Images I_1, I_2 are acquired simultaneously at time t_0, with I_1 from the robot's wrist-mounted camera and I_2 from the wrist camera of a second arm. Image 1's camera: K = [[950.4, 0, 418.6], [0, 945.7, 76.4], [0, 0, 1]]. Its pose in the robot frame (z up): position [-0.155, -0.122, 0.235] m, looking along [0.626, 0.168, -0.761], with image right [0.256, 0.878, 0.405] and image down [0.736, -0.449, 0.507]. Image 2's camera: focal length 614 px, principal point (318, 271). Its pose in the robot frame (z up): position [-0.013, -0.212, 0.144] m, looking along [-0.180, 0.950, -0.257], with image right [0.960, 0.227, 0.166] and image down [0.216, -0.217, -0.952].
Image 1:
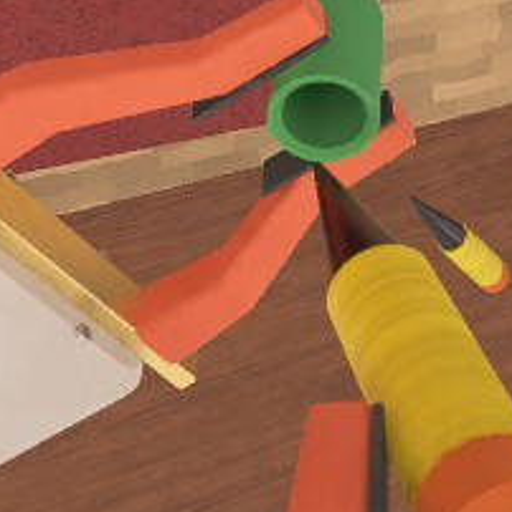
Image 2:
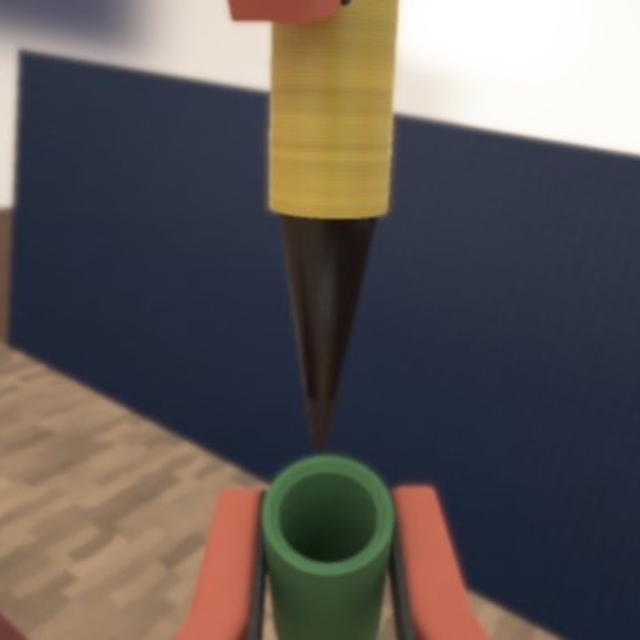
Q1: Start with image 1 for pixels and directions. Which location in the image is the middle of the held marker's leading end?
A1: (317, 165)
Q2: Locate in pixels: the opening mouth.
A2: (323, 120)
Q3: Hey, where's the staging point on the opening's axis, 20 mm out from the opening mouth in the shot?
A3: (316, 181)
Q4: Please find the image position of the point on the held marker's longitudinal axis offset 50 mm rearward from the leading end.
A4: (395, 319)
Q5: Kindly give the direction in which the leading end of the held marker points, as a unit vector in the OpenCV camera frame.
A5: [-0.34, -0.42, 0.84]
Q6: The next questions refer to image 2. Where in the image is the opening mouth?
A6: (327, 510)
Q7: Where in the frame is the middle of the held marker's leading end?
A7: (319, 448)
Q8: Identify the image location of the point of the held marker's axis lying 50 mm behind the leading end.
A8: (329, 158)
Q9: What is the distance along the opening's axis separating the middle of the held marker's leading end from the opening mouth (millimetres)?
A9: 17 mm
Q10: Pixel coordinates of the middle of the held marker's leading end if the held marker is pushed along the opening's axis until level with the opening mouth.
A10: (319, 505)
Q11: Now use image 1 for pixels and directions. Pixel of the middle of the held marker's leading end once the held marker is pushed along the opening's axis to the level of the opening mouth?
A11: (323, 113)
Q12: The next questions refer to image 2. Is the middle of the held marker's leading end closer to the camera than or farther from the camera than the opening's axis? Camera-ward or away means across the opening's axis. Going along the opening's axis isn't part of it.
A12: farther
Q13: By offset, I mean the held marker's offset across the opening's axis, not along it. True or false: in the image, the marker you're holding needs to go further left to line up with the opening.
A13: False
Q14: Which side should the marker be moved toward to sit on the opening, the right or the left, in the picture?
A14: right
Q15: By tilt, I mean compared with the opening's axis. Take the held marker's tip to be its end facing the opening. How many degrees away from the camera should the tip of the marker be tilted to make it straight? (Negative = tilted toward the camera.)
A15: 21°
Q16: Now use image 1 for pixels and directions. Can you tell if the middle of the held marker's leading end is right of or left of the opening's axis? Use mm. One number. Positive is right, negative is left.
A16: 0
